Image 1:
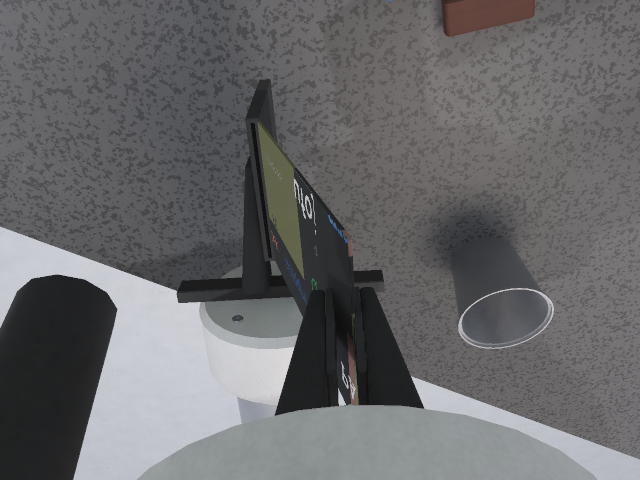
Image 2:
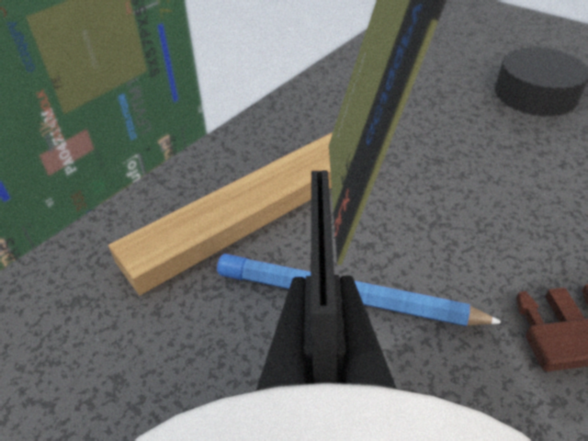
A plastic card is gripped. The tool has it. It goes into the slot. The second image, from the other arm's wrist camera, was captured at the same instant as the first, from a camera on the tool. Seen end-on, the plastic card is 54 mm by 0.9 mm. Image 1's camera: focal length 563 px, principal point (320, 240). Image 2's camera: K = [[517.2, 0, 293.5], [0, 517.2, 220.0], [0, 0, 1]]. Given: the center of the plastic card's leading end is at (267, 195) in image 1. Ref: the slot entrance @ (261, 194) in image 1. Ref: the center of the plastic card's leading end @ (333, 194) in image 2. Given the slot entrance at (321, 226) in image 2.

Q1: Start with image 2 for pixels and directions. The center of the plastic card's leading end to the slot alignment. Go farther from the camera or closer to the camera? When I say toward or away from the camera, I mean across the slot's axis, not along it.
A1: Closer
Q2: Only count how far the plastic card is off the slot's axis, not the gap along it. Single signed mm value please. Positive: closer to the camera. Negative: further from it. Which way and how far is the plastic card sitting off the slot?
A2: -3.0
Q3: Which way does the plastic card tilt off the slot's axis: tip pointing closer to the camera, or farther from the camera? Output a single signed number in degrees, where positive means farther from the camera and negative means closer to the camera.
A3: -1
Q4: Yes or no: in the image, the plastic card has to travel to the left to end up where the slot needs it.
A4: Yes
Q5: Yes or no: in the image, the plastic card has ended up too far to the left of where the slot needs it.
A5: No
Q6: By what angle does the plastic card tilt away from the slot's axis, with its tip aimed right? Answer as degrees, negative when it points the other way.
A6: -18
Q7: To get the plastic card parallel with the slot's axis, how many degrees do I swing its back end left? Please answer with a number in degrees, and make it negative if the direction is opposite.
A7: 18
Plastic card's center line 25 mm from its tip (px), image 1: (285, 225)
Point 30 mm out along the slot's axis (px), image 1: (253, 235)
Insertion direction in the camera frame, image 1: [0.00, -0.50, 0.86]
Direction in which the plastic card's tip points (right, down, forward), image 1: [-0.31, -0.45, 0.84]
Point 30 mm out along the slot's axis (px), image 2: (317, 101)
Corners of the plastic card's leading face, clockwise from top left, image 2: (328, 148), (331, 148), (340, 261), (336, 260)
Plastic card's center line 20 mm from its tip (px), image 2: (361, 114)
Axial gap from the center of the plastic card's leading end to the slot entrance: 6.8 mm
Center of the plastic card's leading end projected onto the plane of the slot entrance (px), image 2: (333, 219)
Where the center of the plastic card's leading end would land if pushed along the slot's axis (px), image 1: (269, 187)
